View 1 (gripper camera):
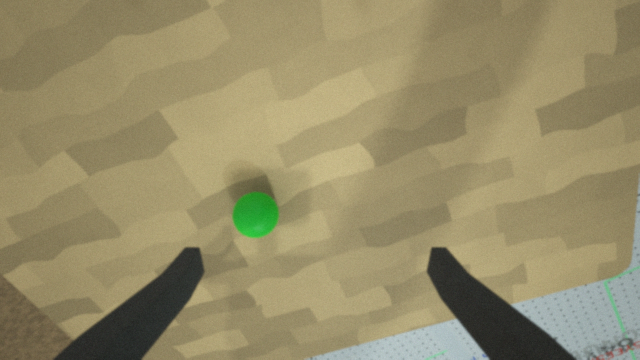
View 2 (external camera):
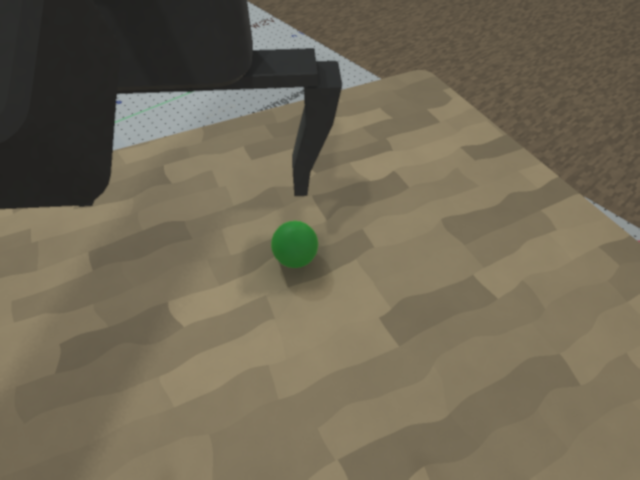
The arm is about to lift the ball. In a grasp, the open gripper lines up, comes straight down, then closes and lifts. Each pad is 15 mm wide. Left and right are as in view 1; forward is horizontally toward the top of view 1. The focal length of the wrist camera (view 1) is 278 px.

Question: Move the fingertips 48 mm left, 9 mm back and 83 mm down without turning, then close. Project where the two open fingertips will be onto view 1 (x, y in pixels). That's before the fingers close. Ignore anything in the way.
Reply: [181, 195] and [321, 195]

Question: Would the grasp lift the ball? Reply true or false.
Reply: false

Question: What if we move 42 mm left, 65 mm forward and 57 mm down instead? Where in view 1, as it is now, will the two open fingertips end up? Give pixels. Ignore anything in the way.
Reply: [143, 95] and [332, 96]

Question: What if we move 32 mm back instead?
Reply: [212, 311] and [418, 310]

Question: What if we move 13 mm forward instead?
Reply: [197, 235] and [433, 235]

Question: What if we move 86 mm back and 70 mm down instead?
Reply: [253, 286] and [380, 286]
